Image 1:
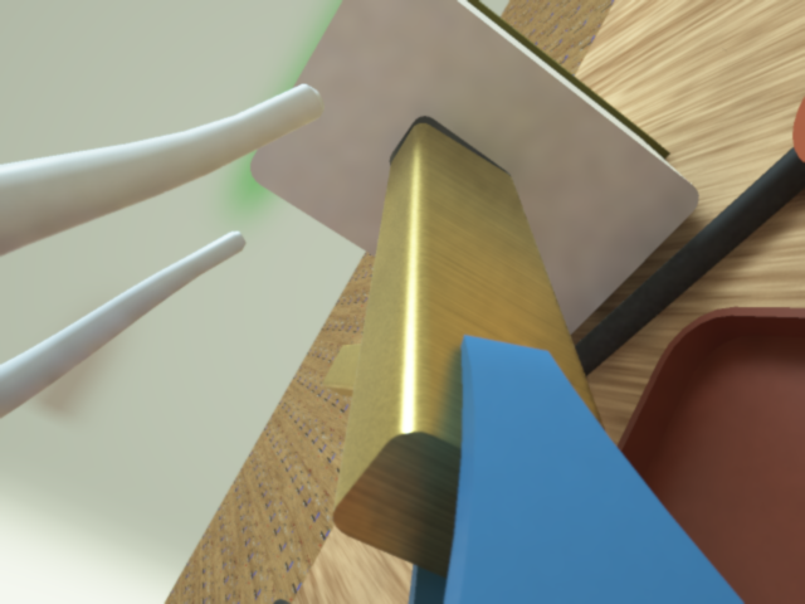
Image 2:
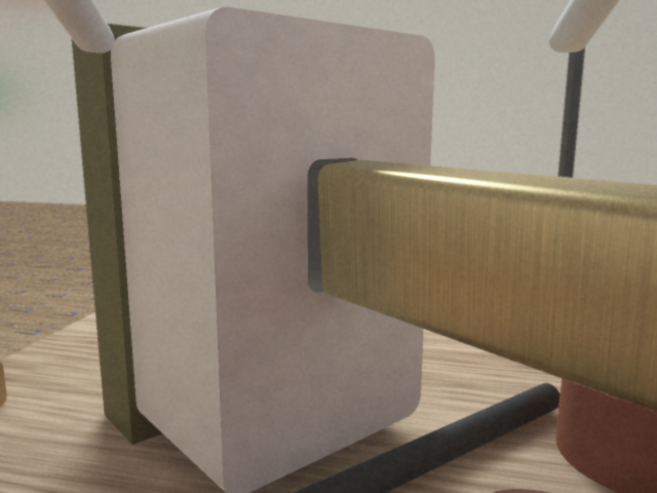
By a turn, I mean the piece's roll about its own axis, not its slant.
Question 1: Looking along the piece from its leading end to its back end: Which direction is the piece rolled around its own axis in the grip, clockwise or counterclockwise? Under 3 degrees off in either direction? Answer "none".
Counterclockwise
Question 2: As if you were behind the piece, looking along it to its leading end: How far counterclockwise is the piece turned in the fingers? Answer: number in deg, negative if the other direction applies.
-19
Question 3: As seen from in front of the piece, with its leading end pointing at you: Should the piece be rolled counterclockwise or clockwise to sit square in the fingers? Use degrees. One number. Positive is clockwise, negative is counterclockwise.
19
